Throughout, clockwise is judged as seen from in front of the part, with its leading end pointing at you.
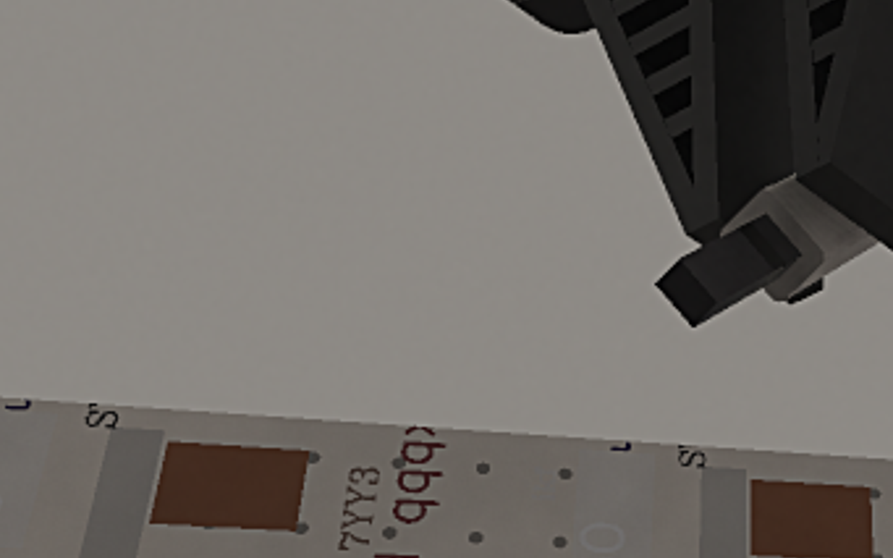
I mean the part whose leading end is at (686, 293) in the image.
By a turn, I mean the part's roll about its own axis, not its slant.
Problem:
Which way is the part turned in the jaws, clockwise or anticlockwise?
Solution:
Anticlockwise

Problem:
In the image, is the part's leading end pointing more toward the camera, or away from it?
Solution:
Toward

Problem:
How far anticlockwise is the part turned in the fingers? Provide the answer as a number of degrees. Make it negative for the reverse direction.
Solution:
+16
